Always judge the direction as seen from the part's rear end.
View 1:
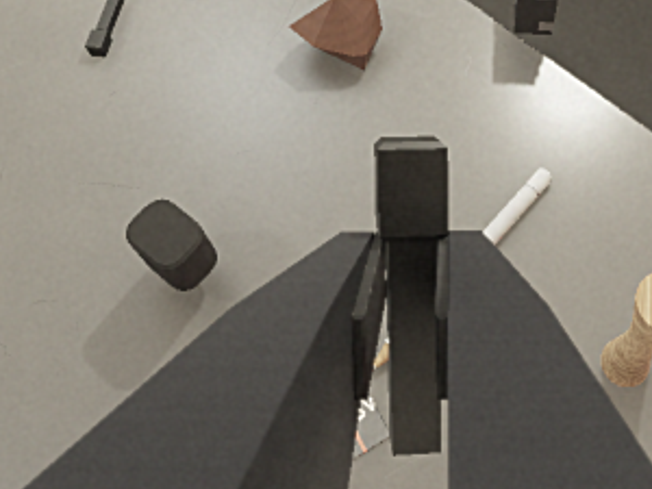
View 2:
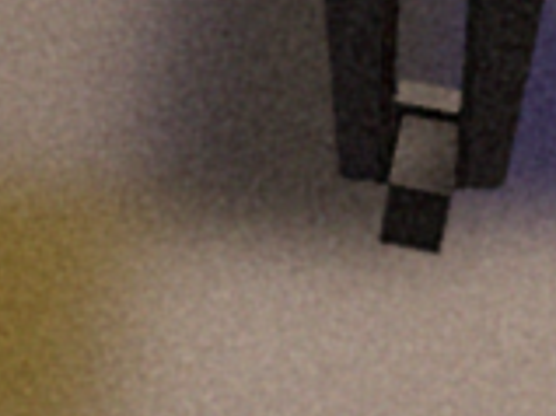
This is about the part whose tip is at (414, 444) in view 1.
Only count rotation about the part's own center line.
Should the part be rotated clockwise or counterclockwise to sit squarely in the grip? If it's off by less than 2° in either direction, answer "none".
clockwise
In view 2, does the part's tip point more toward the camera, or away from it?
toward
